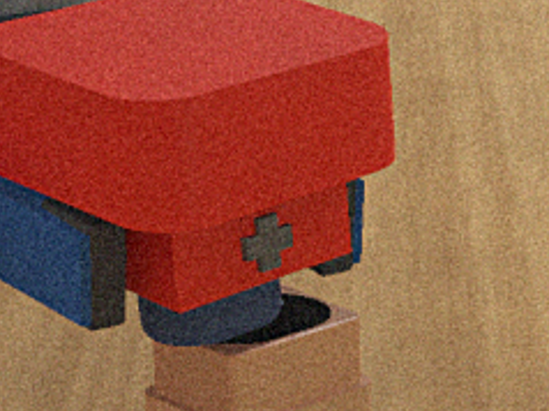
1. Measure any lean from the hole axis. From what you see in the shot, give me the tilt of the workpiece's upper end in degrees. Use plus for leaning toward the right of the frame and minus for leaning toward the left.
-3°

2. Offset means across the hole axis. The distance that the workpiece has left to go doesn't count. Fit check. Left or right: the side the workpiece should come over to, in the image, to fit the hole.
Right

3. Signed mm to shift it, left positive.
-8 mm

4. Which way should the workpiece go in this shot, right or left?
It should go right.

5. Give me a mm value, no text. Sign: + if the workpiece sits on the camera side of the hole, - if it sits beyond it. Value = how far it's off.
8

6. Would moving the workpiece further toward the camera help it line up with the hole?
No

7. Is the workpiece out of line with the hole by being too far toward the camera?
Yes

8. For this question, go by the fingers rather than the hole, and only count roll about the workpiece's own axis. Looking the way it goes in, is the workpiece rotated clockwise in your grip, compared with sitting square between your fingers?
No

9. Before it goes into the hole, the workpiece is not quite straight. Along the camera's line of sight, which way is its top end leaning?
Toward the camera
